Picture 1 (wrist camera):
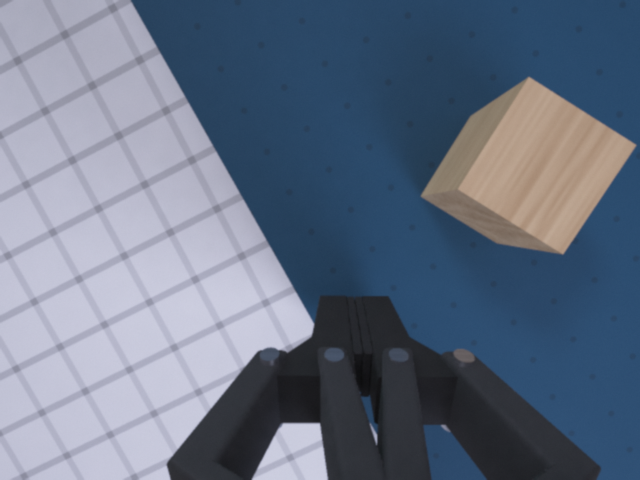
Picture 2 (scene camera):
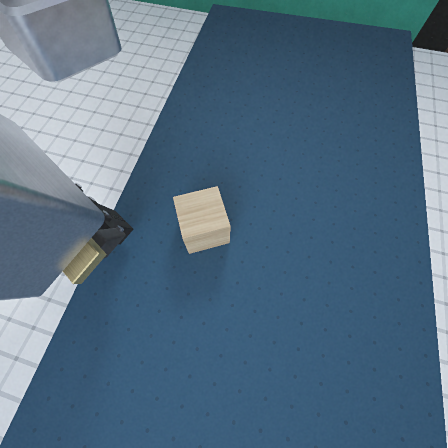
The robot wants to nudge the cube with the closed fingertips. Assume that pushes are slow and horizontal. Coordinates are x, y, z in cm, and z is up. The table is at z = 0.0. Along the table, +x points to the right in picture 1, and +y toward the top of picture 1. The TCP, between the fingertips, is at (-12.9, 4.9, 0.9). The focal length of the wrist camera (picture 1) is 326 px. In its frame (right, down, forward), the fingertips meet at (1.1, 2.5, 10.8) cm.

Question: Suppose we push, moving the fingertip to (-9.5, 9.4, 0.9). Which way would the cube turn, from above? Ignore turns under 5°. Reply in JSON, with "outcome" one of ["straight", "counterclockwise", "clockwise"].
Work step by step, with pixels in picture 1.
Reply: The push goes from (353, 315) to (461, 177).
In picture 1, it goes mostly up.
The center of mass is at (510, 175). Projected to the push's height, it's at (497, 177).
The push's line passes left of the center of mass.
Pushing up, left of the center of mass, turns it clockwise.
Answer: {"outcome": "clockwise"}

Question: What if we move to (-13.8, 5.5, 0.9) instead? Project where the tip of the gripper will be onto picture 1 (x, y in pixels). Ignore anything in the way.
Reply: (324, 296)

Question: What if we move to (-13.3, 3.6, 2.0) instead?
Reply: (343, 369)
